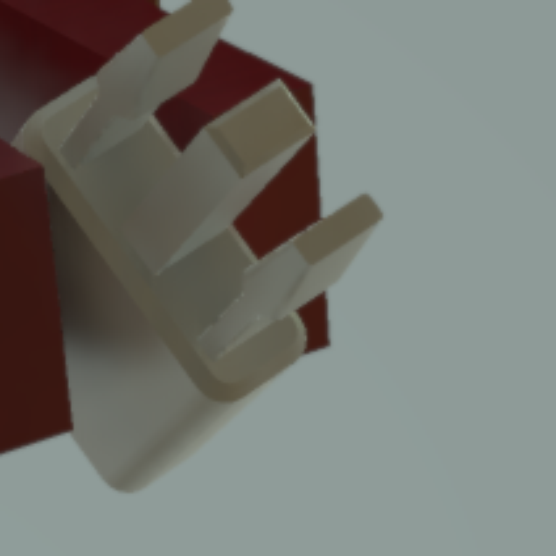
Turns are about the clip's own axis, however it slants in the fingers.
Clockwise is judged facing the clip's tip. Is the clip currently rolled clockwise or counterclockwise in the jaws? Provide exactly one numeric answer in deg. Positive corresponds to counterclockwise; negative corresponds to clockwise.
15

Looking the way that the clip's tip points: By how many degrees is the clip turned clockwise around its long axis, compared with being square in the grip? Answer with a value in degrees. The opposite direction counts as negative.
15
